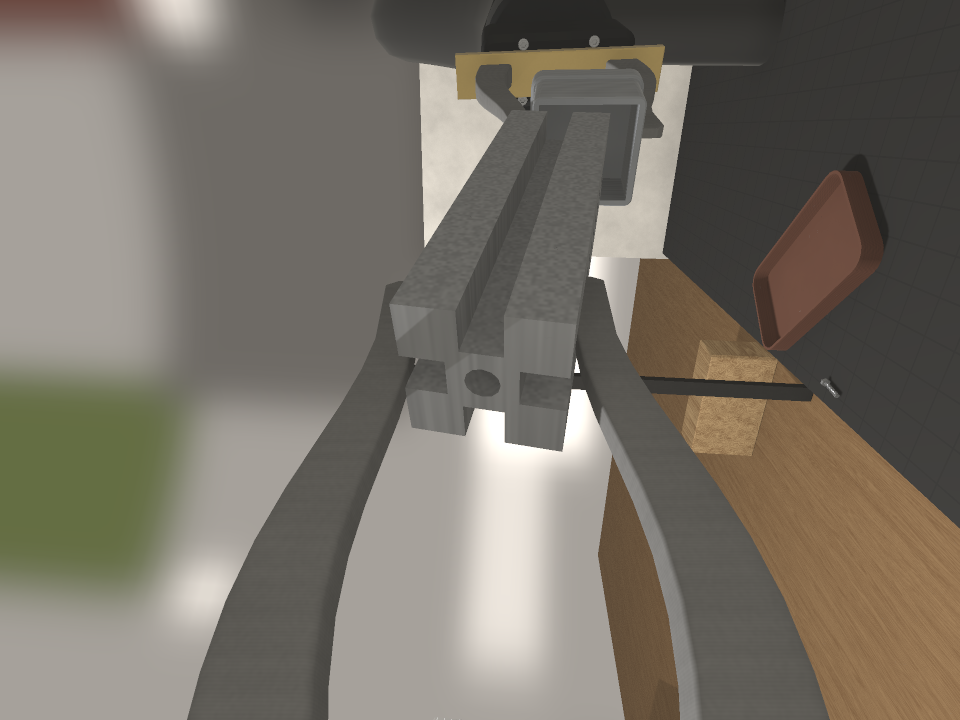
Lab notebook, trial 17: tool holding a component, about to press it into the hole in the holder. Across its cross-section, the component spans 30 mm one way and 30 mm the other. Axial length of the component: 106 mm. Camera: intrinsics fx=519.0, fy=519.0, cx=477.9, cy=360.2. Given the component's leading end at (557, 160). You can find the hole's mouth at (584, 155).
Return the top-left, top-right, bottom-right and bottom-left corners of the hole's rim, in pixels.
(539, 105), (640, 104), (625, 200), (535, 199)
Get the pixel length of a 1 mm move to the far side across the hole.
3.1
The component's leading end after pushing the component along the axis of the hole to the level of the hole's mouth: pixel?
(557, 154)
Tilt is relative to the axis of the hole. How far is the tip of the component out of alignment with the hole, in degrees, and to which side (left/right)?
6 degrees, right
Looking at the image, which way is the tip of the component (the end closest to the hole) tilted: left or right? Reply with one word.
right
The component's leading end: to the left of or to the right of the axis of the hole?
left
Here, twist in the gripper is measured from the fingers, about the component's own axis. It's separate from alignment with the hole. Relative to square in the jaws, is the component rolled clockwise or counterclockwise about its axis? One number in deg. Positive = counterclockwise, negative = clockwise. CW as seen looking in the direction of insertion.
0
